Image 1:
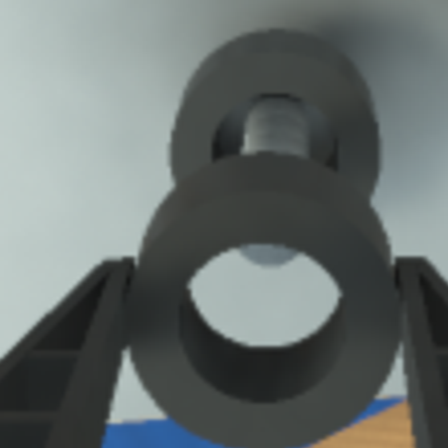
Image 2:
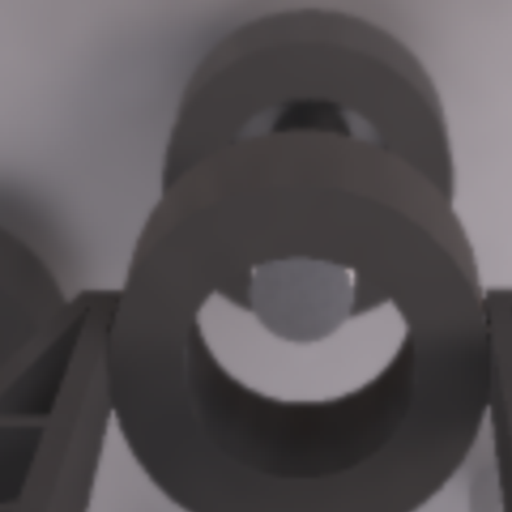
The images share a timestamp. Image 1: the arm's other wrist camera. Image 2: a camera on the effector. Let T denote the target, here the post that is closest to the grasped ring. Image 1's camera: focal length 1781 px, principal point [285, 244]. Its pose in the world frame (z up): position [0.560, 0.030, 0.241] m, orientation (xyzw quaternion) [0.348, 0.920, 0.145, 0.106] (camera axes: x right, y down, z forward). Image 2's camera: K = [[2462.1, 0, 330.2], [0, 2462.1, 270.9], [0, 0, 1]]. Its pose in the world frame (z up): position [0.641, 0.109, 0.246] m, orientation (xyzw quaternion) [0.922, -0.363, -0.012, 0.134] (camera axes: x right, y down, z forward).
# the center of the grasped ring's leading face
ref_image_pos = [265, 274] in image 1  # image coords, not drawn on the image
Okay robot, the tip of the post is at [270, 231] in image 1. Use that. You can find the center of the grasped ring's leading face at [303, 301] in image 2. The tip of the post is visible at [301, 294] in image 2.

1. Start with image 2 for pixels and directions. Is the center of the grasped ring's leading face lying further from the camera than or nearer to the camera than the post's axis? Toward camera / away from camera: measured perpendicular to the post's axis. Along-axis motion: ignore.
Nearer
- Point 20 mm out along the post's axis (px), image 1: [265, 293]
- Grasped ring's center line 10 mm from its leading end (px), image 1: [263, 307]
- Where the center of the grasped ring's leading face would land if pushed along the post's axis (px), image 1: [267, 250]
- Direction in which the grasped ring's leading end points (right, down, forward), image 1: [0.01, -0.30, 0.95]
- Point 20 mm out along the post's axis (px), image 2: [296, 383]
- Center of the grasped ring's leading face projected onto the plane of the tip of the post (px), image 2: [305, 267]
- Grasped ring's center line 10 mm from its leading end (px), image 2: [300, 346]
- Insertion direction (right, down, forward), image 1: [0.01, -0.30, 0.95]
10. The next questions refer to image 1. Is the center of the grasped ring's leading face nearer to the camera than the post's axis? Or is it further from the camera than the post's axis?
Further
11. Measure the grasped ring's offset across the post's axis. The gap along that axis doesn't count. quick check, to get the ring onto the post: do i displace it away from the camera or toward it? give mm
toward the camera, 2.1 mm
